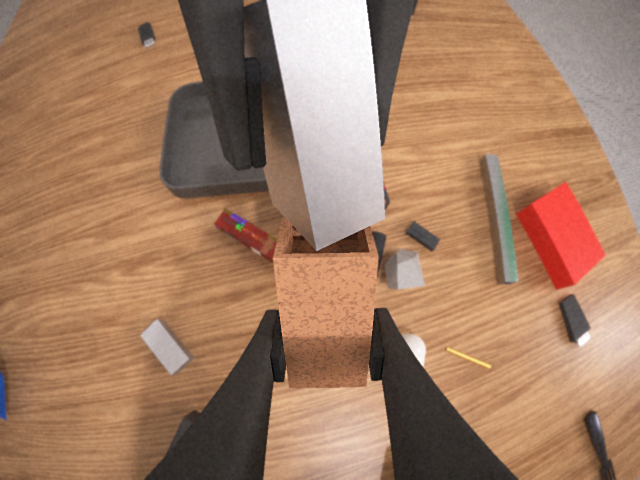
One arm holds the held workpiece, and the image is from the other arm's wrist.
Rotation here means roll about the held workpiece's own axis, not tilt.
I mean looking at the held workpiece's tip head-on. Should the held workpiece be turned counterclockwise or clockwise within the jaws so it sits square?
Counterclockwise
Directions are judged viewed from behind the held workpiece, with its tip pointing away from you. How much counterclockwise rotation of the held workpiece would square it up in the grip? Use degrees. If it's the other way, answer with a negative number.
-1.7
